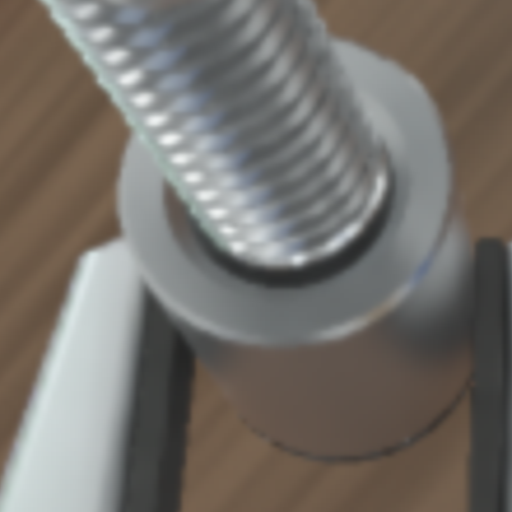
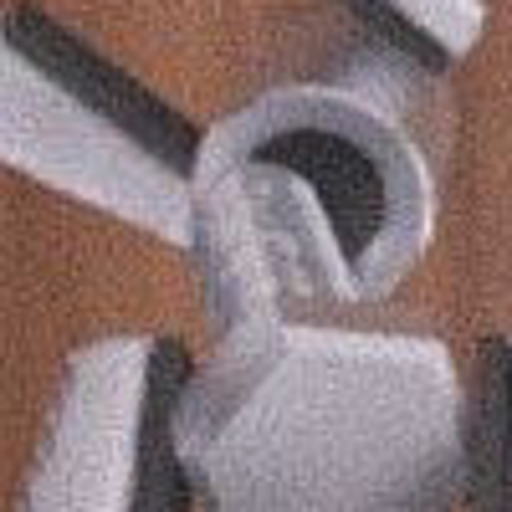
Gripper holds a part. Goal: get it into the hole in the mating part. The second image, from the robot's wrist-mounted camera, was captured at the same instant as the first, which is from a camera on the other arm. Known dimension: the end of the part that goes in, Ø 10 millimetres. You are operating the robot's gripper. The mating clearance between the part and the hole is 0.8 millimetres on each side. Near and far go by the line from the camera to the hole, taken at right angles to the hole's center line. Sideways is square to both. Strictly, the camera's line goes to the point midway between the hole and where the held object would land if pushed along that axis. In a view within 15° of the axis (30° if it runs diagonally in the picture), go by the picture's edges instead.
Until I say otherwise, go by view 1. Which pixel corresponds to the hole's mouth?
[286, 182]

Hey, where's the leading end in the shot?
[296, 186]

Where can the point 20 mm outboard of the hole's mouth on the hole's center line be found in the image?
[219, 18]

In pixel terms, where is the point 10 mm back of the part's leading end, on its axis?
[227, 73]

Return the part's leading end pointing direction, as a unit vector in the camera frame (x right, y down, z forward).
[0.19, 0.49, 0.85]

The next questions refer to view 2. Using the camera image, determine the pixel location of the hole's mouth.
[310, 205]

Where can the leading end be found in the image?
[255, 226]

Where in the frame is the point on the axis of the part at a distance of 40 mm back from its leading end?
[336, 458]

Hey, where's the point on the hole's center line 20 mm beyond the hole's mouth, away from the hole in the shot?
[271, 306]

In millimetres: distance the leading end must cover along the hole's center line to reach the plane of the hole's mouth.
7 mm

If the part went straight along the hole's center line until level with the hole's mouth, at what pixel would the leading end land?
[268, 196]

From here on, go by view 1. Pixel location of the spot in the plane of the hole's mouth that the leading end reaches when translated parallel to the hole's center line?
[314, 230]

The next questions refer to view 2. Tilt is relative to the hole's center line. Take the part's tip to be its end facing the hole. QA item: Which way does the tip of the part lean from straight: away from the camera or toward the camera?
The tip leans 7° away from the camera.

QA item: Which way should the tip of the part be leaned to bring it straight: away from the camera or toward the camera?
The tip should be leaned 7° toward the camera.

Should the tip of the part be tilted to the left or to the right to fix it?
The tip should be tilted to the right.

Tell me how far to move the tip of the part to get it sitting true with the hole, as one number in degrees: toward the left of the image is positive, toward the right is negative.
-14°

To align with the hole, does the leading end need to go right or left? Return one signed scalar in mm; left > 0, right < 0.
-3

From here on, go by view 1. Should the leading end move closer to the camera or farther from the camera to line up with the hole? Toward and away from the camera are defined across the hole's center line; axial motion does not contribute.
Farther
